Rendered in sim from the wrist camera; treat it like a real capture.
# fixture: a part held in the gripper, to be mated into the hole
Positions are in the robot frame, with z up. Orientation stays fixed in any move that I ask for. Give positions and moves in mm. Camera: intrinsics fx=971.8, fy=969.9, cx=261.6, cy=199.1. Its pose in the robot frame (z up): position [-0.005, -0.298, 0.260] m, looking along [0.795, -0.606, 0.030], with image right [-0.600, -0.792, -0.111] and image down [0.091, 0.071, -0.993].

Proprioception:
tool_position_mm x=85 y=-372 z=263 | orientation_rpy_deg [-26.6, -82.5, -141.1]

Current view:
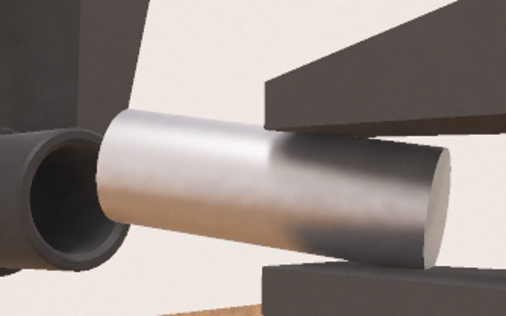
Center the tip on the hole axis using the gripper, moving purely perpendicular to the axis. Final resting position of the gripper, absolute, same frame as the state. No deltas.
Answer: x=85 y=-371 z=259
